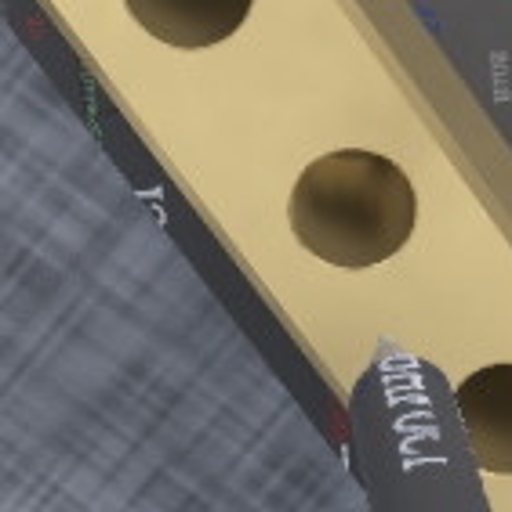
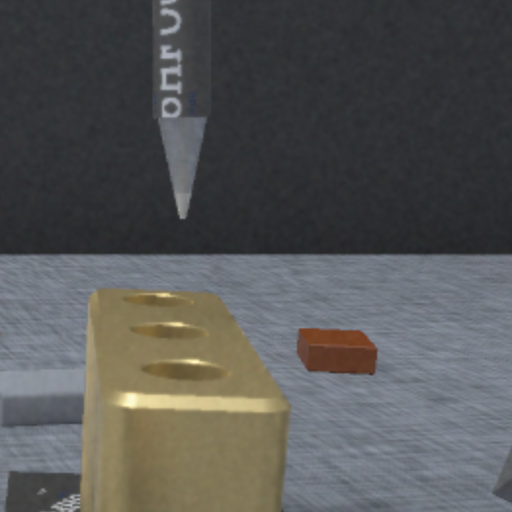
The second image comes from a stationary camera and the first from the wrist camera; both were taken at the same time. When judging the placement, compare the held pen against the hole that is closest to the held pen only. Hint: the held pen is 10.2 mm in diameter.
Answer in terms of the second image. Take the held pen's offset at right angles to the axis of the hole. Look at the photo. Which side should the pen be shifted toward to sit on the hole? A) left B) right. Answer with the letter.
A
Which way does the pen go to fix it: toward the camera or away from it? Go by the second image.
Toward the camera, 8.8 mm.
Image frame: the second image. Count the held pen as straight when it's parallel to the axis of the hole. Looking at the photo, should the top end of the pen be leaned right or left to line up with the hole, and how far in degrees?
Right, 4°
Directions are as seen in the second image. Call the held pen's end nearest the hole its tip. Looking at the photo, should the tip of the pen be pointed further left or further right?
It should be pointed further left.
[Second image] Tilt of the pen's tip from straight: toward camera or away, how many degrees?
Toward, 3°
